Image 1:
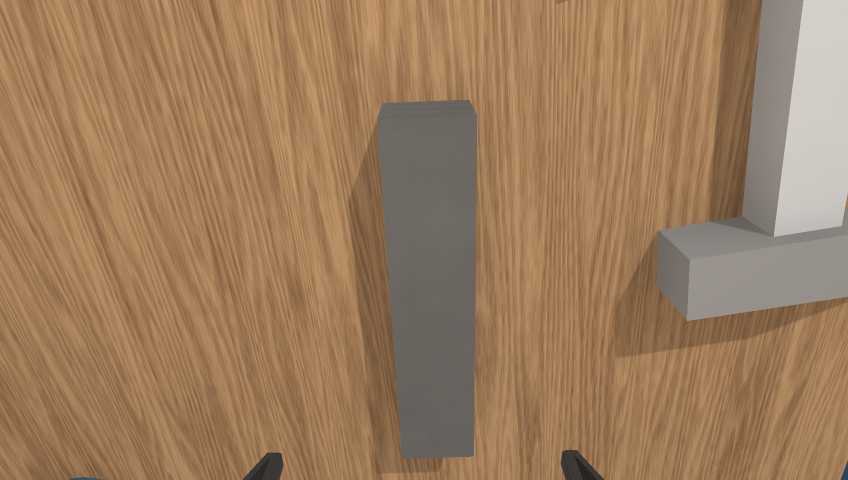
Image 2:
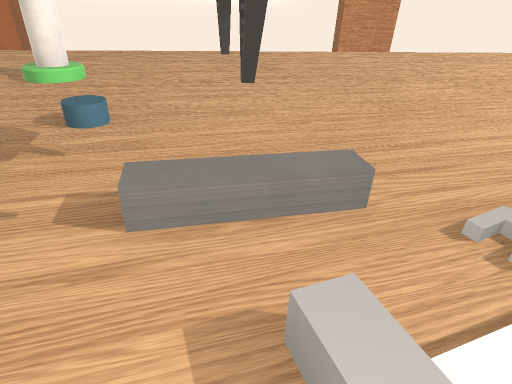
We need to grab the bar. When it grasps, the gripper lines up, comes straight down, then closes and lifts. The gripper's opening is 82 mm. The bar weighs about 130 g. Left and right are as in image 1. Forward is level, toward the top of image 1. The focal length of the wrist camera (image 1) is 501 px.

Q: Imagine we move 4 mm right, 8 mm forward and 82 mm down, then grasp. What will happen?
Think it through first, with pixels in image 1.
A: Open fingertips: (336, 290) and (524, 289)
Their height above the table: 6 mm
Way in: clear.
The fingers overlap it by 24 mm from their tips.
Width at the pads: 32 mm
Once gripped, the pads press on it head-on.
Weight: about 130 g
Center of mass: (432, 295), 2 mm horizontally from the middle of where it's gripped
The pads can hold that.
Answer: It's held firmly, and lifts cleanly.

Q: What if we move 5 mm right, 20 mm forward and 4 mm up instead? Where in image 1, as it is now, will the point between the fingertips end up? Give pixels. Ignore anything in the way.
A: (441, 416)

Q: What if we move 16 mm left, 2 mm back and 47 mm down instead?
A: (380, 361)
